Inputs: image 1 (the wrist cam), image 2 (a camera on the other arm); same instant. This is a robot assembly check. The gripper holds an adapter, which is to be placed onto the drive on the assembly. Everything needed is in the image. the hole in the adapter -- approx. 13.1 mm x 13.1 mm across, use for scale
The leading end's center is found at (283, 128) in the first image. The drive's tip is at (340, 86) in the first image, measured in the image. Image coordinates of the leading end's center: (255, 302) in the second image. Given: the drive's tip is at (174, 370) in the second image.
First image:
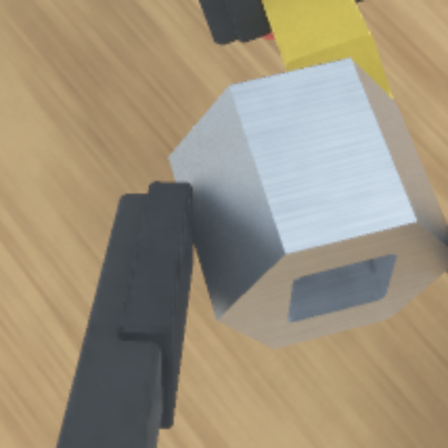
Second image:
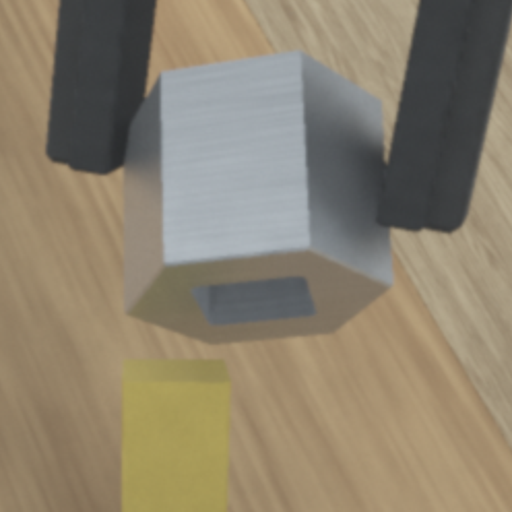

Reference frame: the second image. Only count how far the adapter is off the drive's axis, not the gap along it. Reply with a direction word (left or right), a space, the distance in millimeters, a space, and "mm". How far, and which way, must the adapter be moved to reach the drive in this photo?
left 9 mm

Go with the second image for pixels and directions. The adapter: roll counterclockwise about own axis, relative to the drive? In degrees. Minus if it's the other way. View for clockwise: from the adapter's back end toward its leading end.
-14

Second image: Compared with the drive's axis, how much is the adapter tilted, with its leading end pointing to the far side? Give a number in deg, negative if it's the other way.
-31

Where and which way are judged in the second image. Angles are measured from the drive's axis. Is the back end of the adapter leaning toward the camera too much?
No

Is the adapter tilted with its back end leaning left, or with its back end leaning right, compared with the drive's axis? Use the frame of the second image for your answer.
Left

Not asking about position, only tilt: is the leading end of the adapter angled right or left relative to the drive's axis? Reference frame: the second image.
Right

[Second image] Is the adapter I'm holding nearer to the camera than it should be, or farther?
It's nearer than it should be.

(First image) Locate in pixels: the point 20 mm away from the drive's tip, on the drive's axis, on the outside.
(370, 158)

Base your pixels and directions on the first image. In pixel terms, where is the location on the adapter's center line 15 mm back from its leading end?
(318, 226)

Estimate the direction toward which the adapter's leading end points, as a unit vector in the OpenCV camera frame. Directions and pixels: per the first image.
[-0.27, -0.79, 0.56]

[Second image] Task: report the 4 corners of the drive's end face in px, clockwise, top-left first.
(122, 359), (224, 359), (231, 382), (122, 382)

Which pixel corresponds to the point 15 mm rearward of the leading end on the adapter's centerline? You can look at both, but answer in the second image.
(250, 185)

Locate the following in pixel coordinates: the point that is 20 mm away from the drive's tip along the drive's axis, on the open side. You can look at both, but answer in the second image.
(177, 202)

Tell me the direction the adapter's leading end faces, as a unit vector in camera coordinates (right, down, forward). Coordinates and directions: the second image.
[-0.01, 0.97, -0.26]

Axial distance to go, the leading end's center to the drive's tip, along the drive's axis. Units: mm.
9 mm

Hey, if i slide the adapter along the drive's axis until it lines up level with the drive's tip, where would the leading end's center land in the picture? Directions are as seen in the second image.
(252, 373)

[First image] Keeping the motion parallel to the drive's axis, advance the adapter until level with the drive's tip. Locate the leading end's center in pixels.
(274, 98)
